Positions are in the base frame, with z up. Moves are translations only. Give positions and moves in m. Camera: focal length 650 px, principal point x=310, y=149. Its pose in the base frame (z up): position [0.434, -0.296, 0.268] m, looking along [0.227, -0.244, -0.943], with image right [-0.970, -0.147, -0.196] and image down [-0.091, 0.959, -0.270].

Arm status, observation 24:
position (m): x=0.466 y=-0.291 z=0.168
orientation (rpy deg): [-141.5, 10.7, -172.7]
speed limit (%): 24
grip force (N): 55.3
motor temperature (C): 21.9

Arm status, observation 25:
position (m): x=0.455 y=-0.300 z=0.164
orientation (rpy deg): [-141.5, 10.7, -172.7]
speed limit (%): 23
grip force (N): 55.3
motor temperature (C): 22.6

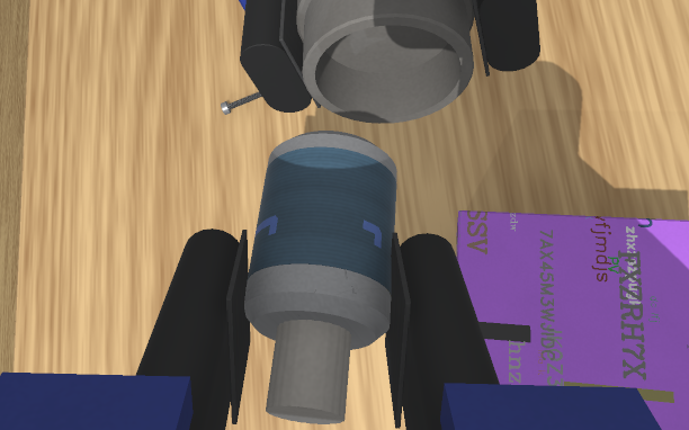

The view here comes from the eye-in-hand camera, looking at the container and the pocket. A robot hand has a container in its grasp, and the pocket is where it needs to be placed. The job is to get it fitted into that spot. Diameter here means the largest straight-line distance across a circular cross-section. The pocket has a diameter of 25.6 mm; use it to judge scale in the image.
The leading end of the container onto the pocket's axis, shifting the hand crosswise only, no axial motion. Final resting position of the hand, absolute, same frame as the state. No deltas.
x=0.445 y=-0.304 z=0.170

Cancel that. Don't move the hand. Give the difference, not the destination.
x=0.000 y=0.000 z=0.000

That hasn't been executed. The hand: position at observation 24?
x=0.466 y=-0.291 z=0.168
